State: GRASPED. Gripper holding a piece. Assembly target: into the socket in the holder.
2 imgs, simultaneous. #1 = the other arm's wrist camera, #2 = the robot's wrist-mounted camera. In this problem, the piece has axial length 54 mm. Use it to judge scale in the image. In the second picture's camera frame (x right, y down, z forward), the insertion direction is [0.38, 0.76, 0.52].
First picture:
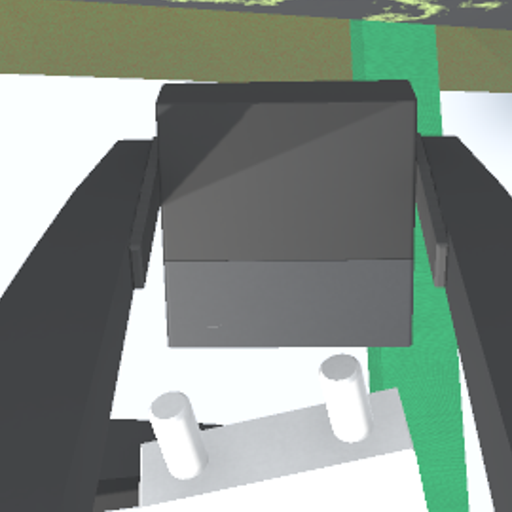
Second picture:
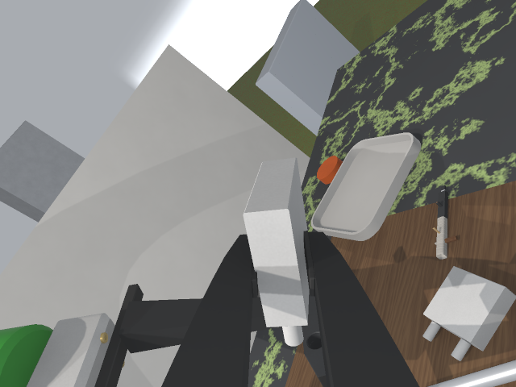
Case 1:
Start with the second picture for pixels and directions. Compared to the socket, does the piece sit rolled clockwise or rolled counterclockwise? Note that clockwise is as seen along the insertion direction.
Clockwise
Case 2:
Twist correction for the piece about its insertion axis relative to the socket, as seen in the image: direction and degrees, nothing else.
counterclockwise 4.6°
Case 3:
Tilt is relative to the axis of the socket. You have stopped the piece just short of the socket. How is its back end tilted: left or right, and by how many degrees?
Right, 15.0°
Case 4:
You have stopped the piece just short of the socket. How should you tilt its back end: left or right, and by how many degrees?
Left, 15.0°
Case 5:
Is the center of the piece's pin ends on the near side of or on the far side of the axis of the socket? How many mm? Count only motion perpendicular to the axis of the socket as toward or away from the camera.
4.0 mm to the near side
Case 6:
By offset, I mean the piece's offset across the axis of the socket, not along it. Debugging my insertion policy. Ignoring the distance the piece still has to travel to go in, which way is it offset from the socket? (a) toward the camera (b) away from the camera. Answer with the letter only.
a
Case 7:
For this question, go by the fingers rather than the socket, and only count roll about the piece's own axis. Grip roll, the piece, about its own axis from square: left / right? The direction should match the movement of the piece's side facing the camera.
Left
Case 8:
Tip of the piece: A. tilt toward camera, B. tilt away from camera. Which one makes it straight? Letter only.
B
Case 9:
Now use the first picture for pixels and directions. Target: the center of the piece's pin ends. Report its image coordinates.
(253, 386)
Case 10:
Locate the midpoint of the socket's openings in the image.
(289, 329)
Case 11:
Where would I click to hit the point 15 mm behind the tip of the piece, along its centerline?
(274, 454)
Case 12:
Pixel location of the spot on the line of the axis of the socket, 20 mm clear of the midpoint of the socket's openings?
(290, 442)
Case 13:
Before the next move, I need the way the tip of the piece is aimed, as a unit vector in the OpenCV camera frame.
[-0.22, -0.86, -0.46]
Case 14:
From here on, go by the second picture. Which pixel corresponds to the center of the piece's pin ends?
(296, 315)
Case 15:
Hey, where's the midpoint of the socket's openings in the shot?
(312, 311)
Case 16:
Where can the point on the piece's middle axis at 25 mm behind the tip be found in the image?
(286, 257)
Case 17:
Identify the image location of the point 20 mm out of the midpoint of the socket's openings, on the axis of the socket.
(294, 277)
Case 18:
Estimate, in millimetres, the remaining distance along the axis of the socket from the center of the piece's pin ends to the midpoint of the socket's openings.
6.9 mm
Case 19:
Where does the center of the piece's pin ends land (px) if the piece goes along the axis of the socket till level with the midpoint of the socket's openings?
(302, 326)
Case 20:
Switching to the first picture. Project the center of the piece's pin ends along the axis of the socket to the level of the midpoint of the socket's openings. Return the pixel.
(252, 345)
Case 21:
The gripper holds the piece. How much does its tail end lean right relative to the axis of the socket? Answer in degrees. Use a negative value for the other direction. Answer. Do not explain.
+11.2
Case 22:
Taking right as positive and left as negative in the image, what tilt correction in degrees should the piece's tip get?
11.2°
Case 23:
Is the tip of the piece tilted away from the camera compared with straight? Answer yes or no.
no
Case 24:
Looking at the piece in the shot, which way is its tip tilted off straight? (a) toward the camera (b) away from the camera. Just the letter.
a
